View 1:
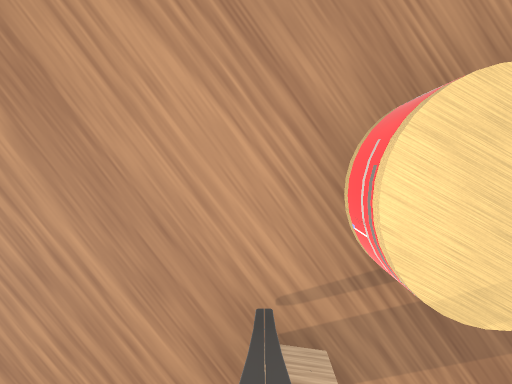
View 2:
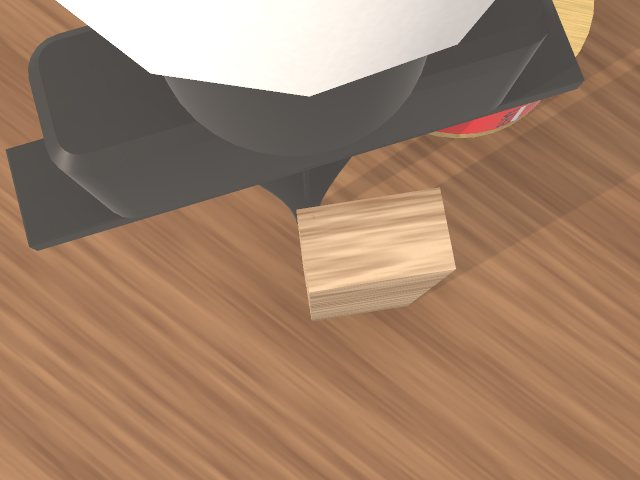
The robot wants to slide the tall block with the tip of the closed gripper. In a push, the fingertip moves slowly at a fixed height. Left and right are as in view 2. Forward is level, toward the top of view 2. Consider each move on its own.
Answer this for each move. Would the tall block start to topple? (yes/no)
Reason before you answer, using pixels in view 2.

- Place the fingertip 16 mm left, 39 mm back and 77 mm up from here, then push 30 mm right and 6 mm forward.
Center of mass: [363, 267]
Path: [239, 298] to [355, 273]
The push is 81 mm up, and the edge of the base is 19 mm past the center of mass.
Tipping takes table friction over about 0.2, and most tables have more.
Answer: yes

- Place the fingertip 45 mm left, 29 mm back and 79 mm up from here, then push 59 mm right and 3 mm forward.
Center of mass: [363, 267]
Path: [123, 260] to [353, 247]
The push is 83 mm up, and the edge of the base is 18 mm past the center of mass.
Tipping takes table friction over about 0.2, and most tables have more.
Answer: yes
